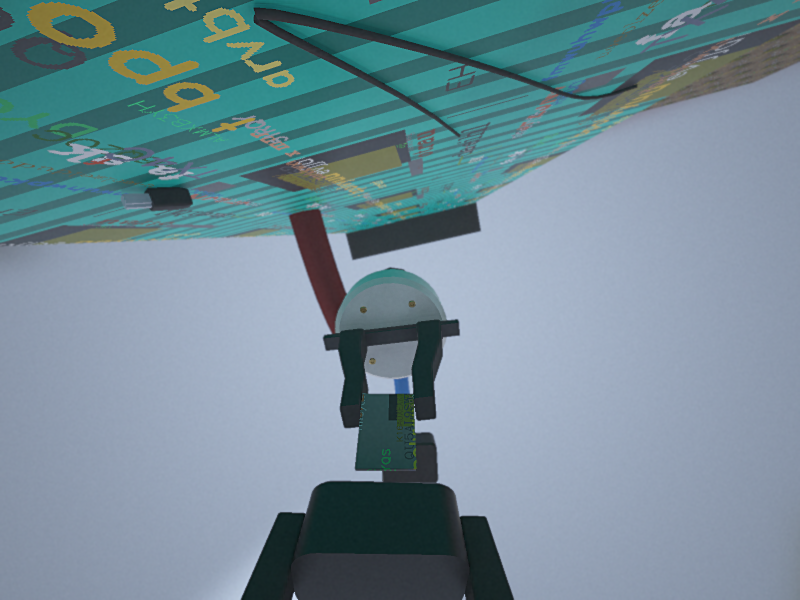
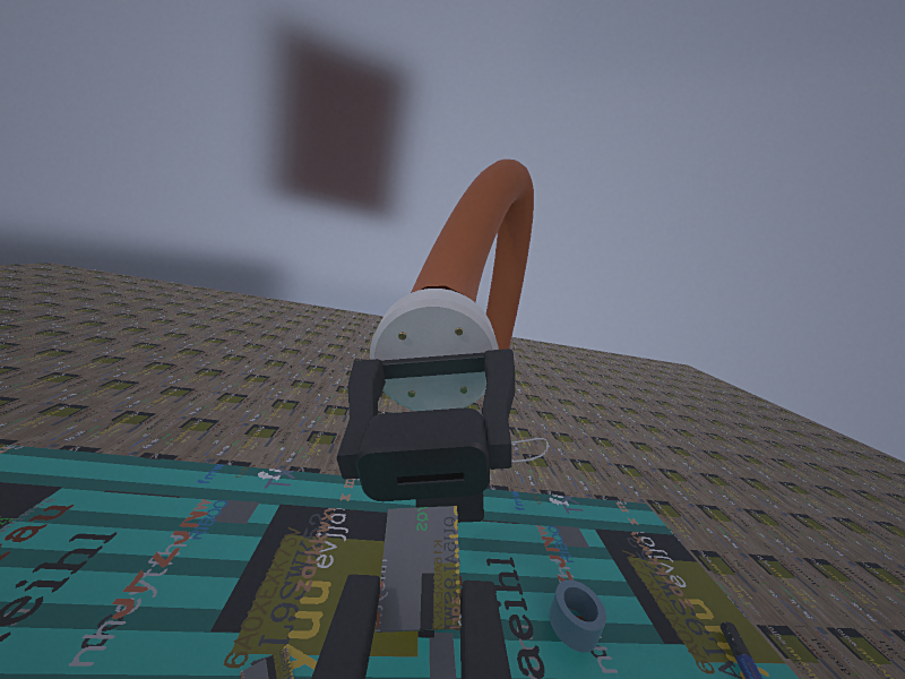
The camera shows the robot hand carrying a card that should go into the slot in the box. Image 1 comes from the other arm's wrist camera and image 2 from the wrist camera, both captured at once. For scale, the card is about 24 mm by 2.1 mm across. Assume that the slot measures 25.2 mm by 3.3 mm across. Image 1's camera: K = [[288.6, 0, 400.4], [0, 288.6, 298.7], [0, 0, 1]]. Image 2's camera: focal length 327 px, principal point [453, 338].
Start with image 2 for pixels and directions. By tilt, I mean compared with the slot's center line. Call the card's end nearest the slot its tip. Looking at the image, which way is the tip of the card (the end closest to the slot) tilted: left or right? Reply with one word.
left
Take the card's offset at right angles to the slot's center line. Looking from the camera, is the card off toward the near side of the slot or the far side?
Far side
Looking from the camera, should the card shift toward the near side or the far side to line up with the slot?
Near side
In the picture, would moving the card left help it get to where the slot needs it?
No
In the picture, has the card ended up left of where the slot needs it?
Yes
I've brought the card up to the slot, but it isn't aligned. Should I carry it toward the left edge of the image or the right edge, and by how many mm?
The right edge, 1.8 mm
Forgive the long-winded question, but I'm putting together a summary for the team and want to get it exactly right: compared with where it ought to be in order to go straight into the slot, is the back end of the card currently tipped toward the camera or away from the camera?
Away
